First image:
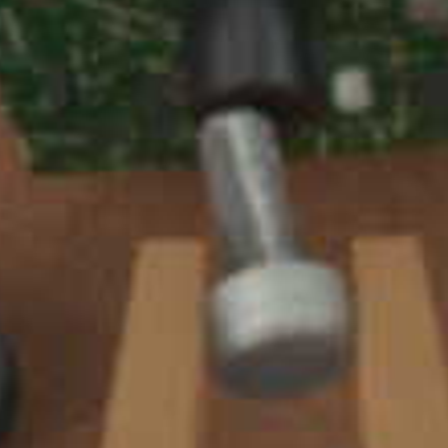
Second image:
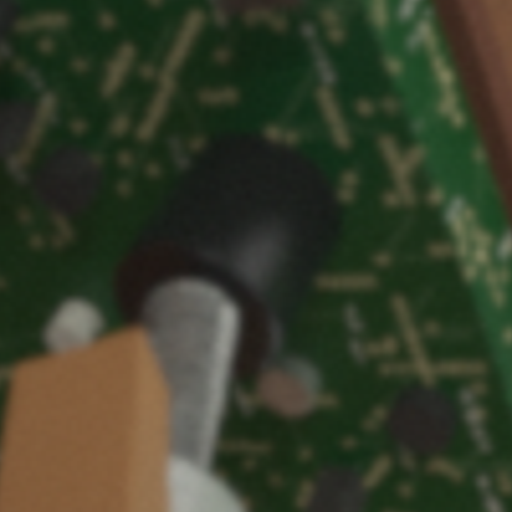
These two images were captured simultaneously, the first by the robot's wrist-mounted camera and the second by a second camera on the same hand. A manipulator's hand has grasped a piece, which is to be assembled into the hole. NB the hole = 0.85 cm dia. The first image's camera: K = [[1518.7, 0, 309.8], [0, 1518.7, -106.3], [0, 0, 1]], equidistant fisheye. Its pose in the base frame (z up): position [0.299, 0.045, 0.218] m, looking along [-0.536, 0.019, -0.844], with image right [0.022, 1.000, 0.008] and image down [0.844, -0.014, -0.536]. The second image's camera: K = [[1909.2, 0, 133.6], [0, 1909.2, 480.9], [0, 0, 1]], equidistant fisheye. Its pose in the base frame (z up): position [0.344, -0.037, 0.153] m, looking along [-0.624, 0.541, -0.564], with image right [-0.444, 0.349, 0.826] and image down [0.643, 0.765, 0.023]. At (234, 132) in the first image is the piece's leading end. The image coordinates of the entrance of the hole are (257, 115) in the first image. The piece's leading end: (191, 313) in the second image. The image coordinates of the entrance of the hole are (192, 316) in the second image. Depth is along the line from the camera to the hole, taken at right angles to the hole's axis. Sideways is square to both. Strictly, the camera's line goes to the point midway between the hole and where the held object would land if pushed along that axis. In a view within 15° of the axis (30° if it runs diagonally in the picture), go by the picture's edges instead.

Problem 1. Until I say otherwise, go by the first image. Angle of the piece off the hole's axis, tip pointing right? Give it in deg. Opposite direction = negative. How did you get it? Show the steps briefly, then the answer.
Tip at (234, 132)
20 mm back along its center line: (270, 288)
If it were straight, that would be at (248, 309)
The difference has a component of 23.1 px right
At about 9.88 px/mm, that's 23.1 / 9.88 = 2.3 mm
Its tail end leans asin(2.3 / 20) = 7° that way, so its tip points left
=> -7
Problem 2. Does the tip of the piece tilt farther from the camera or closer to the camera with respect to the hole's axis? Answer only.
Farther
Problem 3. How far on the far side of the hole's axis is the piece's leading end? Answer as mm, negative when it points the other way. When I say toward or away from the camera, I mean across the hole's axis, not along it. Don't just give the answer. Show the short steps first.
The first image: tip at (234, 132), hole at (257, 115)
The second image: tip at (191, 313), hole at (192, 316)
Let g be the gap along the axis, d the offset away from the first image's camera, and s the offset to the right in the first image
s ≈ -2.6 mm
In the first image it looks 1.7 mm out along the axis: 0.91 g + 0.41 d = 1.7
In the second image it looks -0.2 mm across the axis (right is positive): -0.7 d + 0.71 s = -0.2
Solving: g = 2.9 mm, d = -2.4 mm
=> -2.4
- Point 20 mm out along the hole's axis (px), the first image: (272, 287)
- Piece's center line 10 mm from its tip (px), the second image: (172, 401)
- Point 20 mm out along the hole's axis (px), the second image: (92, 478)
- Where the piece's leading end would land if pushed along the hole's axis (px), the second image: (205, 291)
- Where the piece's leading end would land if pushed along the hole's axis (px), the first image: (232, 108)
